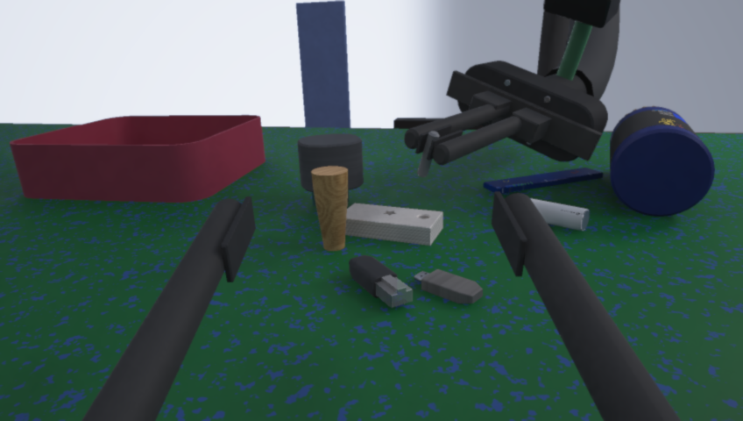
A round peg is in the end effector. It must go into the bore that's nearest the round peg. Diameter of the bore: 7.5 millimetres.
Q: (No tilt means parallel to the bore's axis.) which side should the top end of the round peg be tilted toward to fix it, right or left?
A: left
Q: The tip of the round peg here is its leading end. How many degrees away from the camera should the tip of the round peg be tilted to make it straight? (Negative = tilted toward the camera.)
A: -12°
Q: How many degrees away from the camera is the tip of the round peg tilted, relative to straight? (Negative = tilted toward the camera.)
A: 12°
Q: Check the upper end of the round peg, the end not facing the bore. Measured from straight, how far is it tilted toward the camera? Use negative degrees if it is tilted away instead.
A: 12°
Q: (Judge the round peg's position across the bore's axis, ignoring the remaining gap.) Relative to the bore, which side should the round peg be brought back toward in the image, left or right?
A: Right
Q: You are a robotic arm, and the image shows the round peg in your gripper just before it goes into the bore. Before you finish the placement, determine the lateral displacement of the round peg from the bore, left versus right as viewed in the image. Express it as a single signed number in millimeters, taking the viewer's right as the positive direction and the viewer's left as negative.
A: -1 mm
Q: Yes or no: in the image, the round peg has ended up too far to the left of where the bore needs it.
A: Yes
